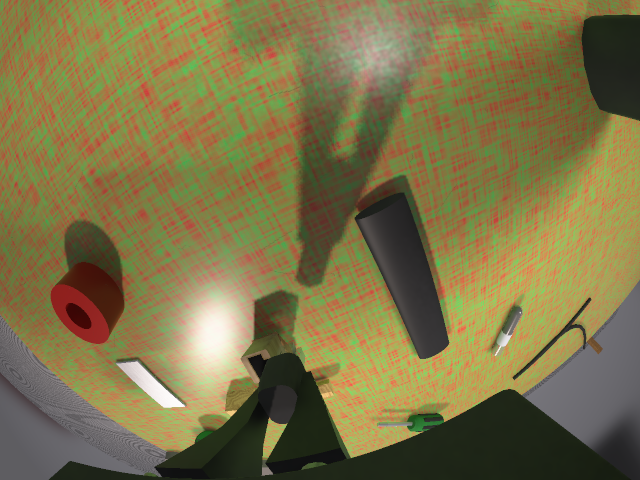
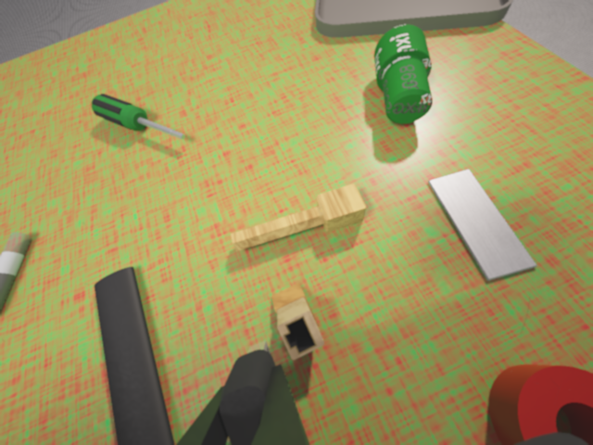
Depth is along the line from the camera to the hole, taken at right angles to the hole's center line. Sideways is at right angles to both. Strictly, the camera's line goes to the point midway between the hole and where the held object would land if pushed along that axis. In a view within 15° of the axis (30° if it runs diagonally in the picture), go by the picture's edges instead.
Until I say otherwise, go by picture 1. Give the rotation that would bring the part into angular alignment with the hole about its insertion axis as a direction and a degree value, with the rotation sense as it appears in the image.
anticlockwise 4 deg
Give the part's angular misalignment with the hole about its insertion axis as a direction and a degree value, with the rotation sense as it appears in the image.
clockwise 4 deg
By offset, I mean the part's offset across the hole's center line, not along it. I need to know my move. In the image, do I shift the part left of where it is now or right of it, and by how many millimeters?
Left of it, 10 mm
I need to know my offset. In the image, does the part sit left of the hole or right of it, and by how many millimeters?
Right of it, 10 mm
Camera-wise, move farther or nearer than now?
Farther
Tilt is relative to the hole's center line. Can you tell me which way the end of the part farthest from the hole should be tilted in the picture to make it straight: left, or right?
Left
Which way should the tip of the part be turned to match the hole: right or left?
Right
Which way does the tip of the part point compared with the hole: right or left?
Left
